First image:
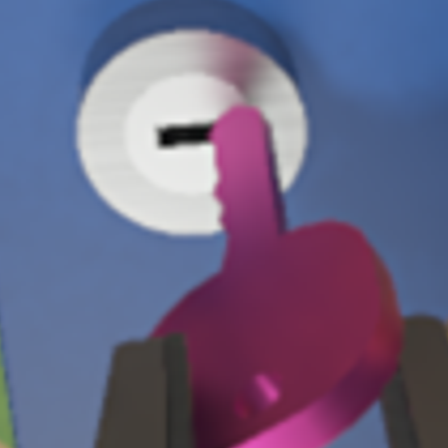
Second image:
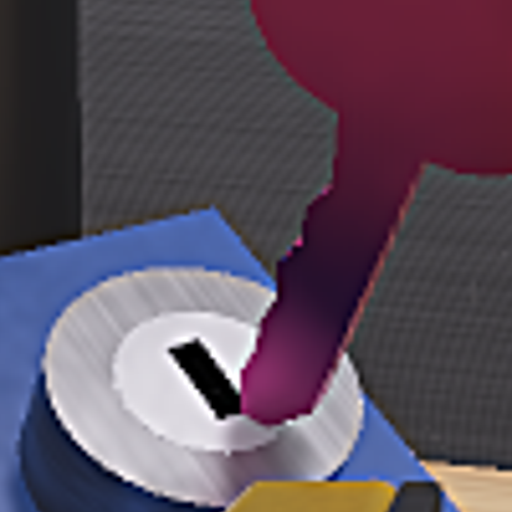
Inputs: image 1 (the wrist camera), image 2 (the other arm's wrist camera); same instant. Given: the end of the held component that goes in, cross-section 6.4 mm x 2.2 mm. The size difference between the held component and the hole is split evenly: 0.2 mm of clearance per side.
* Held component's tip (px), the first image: (233, 118)
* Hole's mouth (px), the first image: (191, 134)
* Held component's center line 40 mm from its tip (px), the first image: (267, 391)
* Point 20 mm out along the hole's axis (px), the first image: (200, 259)
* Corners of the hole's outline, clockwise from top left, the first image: (154, 125), (226, 118), (229, 143), (156, 149)
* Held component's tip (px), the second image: (262, 411)
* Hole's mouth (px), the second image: (208, 379)
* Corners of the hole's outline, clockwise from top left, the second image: (166, 349), (198, 339), (252, 409), (219, 421)
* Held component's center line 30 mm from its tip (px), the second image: (414, 52)
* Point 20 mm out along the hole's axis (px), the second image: (293, 150)
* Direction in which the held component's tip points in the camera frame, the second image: [-0.39, 0.79, 0.48]
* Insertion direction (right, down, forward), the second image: [-0.37, 0.79, 0.49]
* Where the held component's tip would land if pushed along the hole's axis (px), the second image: (260, 416)
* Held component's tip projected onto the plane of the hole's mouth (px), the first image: (233, 115)
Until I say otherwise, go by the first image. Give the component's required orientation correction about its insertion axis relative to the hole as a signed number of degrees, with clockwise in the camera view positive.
28°
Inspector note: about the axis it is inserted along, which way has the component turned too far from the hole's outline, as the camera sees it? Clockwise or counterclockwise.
counterclockwise
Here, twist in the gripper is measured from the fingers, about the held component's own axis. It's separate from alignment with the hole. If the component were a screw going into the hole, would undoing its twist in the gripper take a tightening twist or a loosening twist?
It would take a tightening twist of 28 degrees.
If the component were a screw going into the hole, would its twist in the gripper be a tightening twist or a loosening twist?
It would be a loosening twist of 28 degrees.
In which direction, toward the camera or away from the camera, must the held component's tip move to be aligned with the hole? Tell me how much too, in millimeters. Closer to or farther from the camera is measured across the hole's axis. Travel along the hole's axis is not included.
Away, 1.6 mm
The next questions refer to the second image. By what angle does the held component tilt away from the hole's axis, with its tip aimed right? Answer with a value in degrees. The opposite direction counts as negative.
-1
